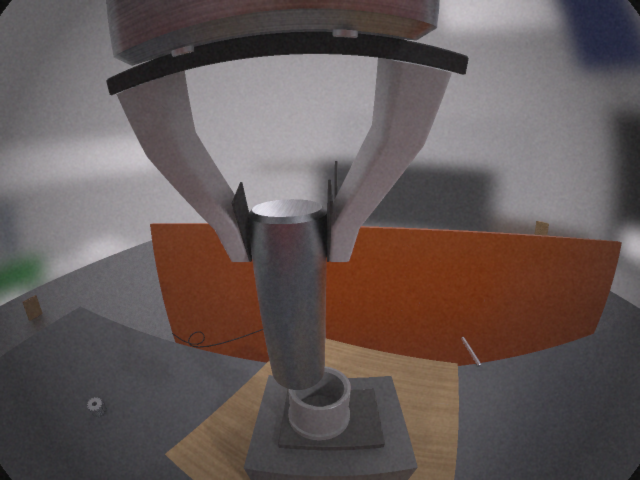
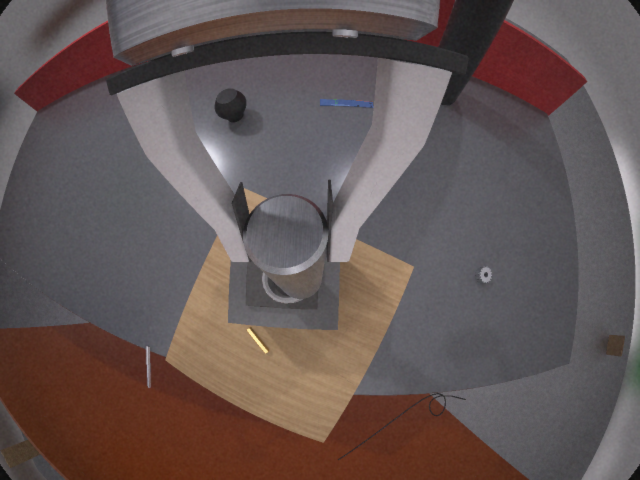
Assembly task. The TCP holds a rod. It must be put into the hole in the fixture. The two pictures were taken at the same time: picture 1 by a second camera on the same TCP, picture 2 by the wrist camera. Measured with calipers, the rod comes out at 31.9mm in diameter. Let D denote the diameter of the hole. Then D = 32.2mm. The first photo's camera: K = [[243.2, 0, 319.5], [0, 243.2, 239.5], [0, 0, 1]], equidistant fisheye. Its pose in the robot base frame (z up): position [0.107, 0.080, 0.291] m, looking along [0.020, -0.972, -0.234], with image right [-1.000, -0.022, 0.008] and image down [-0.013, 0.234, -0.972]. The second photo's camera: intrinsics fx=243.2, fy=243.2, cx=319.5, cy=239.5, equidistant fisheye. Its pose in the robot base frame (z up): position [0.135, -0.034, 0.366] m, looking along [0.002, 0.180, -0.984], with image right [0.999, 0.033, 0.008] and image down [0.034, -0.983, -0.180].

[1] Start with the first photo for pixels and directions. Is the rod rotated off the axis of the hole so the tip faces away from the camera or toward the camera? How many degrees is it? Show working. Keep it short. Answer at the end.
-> If it were straight, the rod would be seen about 46° from end-on
It's seen about 37° from end-on
Its back end leans 46 - 37 = 9° toward the camera, so its tip points away from the camera
Final answer: Away, 9 degrees
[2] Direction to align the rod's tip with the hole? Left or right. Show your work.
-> Tip at (298, 370), hole at (319, 385)
Gap along the axis ≈ 14.4 mm
Pushed straight in, it lands at (299, 385)
Its miss has a component of 20.2 px left
Scale that way ≈ 1.56 px/mm
Offset = 20.2 / 1.56 = 12.9 mm
Final answer: Right
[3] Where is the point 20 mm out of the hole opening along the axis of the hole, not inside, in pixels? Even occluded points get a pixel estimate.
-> (319, 364)
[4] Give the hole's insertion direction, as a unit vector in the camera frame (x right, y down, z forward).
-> [-0.01, 0.97, 0.23]
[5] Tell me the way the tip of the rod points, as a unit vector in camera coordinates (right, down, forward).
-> [0.00, 0.93, 0.38]
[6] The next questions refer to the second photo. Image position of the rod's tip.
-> (300, 278)
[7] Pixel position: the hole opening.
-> (286, 278)
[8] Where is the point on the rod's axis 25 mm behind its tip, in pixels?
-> (298, 271)
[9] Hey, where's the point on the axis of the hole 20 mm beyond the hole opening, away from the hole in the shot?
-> (282, 278)
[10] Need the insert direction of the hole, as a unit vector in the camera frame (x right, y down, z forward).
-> [-0.01, 0.18, 0.98]
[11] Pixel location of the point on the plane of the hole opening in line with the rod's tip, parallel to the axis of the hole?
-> (301, 278)
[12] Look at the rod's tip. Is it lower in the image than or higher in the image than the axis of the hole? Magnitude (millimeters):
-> Higher, 0.2 mm
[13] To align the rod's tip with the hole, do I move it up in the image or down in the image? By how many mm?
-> Down, 0.2 mm
